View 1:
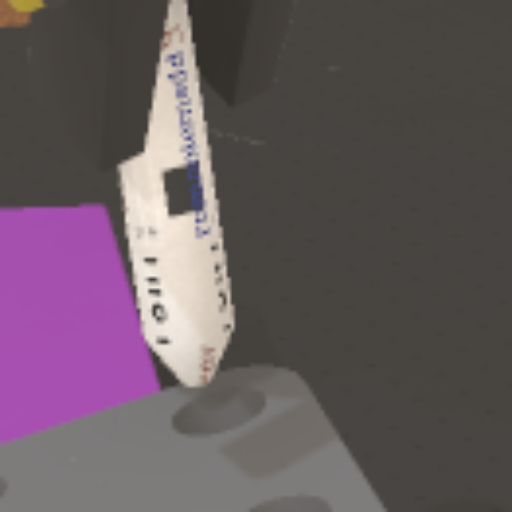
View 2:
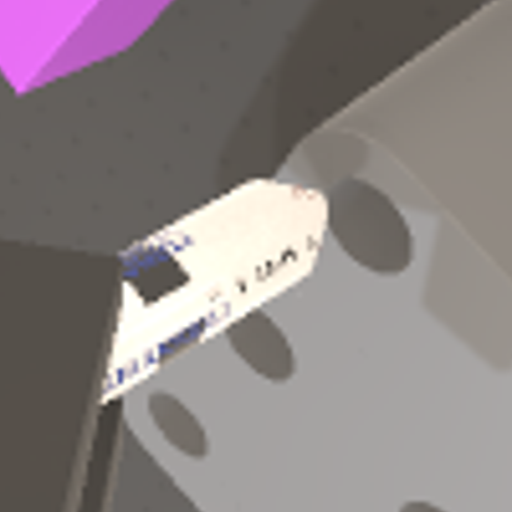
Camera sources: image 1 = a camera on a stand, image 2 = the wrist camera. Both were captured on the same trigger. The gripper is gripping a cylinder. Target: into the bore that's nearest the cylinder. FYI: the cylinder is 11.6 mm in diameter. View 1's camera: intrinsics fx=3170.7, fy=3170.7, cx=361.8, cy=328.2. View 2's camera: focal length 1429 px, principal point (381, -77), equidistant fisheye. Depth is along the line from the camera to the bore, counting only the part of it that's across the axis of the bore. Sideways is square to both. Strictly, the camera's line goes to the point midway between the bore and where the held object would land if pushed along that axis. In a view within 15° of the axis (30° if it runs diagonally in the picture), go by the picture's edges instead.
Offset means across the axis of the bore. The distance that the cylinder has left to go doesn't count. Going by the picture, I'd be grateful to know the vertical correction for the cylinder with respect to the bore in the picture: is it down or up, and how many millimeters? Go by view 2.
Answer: Down, 5.4 mm
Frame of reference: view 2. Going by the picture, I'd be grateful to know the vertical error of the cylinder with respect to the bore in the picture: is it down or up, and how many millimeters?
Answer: Up, 5.4 mm
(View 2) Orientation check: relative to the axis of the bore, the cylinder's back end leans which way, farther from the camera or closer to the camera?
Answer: Closer
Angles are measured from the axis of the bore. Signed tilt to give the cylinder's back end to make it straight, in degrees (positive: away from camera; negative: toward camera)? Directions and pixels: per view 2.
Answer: +7.1°
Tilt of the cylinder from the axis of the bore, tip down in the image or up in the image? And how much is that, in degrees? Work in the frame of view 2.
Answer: Down, 4.5°
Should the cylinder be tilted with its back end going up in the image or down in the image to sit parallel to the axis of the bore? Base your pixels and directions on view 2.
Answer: Down
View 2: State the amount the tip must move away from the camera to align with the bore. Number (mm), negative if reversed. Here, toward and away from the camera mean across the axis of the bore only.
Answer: -1.6
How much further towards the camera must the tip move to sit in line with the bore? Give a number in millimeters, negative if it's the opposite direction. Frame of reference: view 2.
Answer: +1.6
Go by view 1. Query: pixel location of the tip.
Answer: (197, 381)
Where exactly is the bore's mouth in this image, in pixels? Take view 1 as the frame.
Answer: (218, 411)
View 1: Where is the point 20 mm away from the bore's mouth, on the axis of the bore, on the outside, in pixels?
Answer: (178, 271)
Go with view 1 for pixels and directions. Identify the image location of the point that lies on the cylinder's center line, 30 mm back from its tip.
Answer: (162, 158)
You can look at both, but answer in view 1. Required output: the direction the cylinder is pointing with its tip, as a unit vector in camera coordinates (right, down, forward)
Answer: [0.13, 0.94, 0.33]
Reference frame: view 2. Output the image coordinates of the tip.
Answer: (315, 205)
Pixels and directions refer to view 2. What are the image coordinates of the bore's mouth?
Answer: (367, 226)
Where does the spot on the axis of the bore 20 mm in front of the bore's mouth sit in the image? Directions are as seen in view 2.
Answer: (244, 325)
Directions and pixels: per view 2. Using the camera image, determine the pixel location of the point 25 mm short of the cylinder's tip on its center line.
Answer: (155, 301)
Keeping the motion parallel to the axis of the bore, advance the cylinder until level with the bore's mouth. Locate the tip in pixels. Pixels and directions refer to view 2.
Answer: (330, 194)
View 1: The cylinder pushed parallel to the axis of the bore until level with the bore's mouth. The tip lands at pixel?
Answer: (202, 397)
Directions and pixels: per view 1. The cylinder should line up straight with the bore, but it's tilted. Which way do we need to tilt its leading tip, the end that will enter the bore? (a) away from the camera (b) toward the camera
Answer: a
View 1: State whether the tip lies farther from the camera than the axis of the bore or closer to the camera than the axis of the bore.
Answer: Farther
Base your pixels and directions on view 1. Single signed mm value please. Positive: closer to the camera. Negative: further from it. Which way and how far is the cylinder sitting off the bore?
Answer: -5.4
